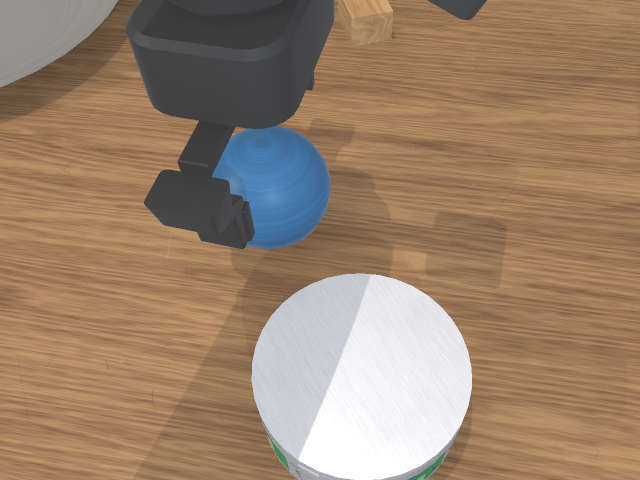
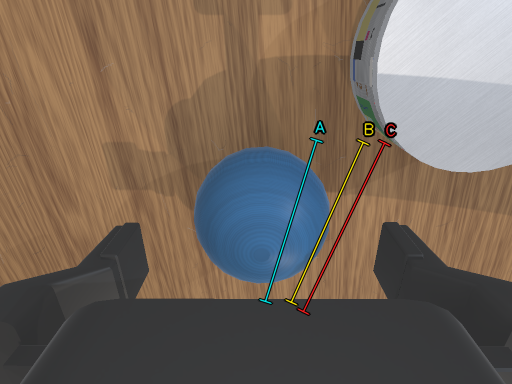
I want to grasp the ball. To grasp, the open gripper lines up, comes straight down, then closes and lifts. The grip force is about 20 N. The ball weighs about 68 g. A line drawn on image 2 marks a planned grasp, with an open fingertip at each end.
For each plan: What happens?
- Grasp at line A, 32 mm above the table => It's held firmly, and lifts cleanly.
